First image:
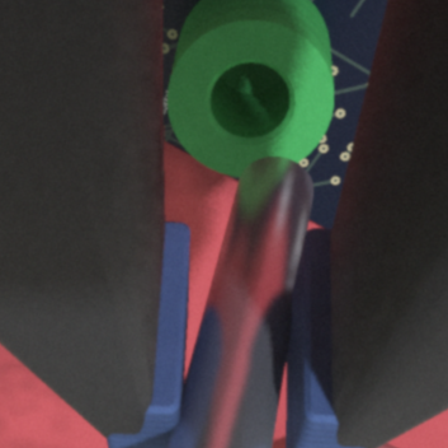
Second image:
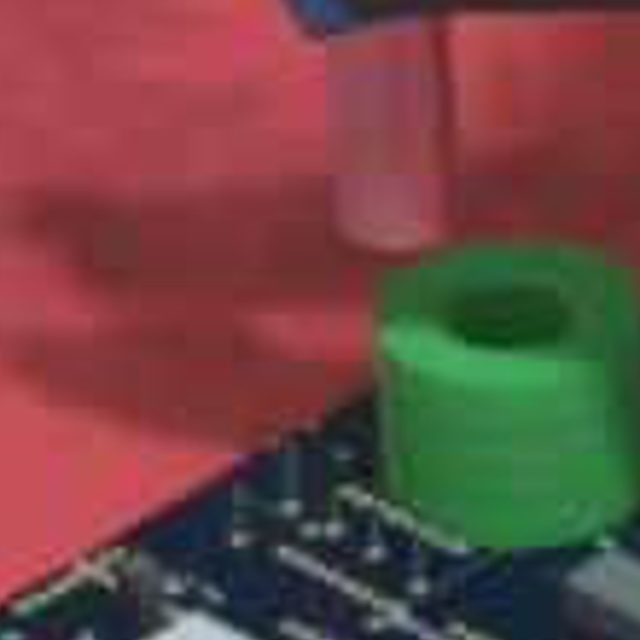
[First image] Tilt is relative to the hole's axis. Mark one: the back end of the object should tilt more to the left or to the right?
right
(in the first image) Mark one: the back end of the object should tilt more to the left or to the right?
right
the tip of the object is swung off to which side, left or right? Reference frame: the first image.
right
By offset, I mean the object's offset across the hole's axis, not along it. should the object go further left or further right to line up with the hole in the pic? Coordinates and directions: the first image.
further left
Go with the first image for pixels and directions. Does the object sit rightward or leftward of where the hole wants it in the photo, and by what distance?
Rightward, 3.8 mm
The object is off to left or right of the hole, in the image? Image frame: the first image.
Right
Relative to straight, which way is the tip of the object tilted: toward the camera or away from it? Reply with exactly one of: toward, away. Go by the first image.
toward
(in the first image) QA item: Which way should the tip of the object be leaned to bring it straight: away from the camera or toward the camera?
The tip should be leaned 3° away from the camera.
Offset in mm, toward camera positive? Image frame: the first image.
-7.3 mm
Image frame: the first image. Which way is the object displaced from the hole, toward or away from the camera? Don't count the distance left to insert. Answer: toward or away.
away
